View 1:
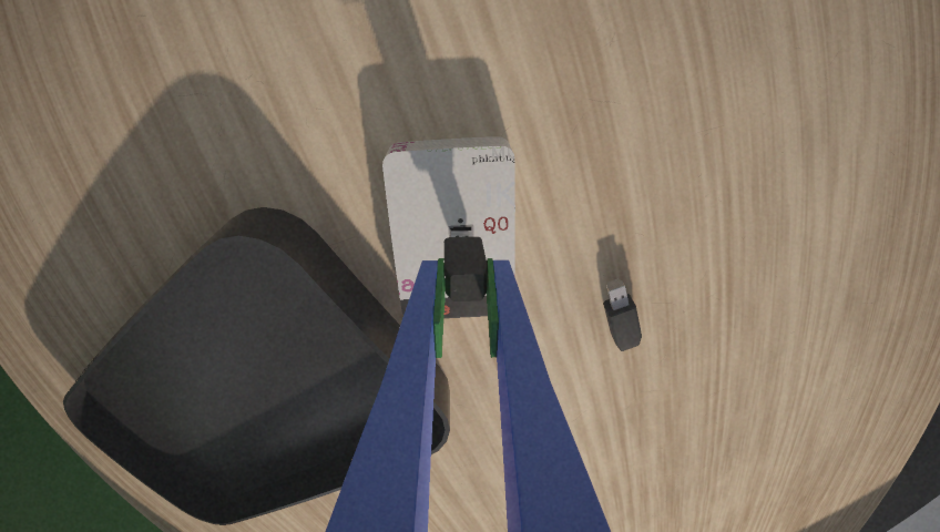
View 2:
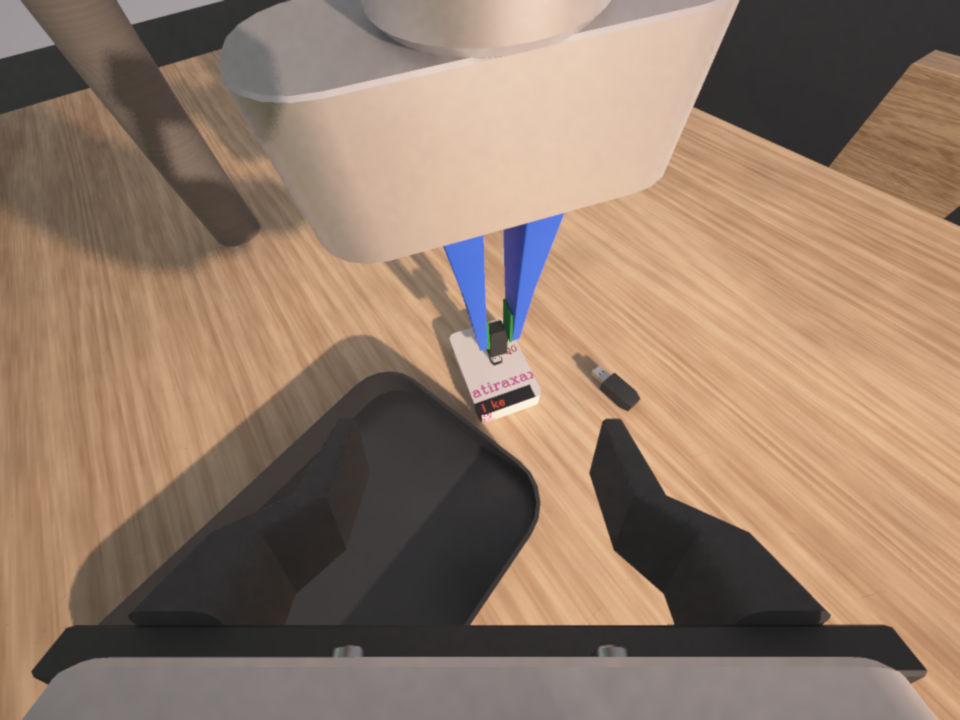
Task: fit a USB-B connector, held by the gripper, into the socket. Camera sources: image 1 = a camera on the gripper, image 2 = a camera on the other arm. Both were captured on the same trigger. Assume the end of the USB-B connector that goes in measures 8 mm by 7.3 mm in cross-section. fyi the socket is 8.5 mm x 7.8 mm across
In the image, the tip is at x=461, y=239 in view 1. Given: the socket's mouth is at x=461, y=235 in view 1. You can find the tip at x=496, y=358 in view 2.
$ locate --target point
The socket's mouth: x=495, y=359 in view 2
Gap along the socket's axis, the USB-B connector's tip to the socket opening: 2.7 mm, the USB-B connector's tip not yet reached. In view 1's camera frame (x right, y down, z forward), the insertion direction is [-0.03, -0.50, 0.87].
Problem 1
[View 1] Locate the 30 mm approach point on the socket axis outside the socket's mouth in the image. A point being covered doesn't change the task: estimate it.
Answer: x=463, y=274
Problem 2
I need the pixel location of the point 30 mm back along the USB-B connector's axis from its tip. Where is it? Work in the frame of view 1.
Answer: x=465, y=275
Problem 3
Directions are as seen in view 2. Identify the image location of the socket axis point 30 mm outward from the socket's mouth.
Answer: x=495, y=338
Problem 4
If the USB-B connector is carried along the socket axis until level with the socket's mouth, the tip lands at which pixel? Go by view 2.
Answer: x=496, y=359
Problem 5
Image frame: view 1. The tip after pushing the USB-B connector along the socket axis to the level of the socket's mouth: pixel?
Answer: x=461, y=236
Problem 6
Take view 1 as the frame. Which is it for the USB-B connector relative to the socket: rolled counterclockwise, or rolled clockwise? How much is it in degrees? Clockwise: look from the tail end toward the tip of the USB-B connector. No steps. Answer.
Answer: clockwise, 2°
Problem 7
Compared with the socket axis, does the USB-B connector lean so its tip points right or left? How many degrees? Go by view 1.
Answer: left, 2°
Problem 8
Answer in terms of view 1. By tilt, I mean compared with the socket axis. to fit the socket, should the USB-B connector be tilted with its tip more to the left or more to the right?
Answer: right
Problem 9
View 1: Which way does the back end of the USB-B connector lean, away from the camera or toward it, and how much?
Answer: Toward the camera, 2 degrees.
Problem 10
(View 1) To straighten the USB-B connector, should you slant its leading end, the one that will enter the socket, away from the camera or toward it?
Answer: toward
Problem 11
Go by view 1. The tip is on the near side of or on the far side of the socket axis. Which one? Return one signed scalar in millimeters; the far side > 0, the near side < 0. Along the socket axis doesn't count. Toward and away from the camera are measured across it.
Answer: +0.2
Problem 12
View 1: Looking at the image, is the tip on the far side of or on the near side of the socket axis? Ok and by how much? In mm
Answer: far side, 0.2 mm
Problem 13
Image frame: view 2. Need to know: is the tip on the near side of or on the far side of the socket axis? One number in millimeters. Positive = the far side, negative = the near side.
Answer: -0.2
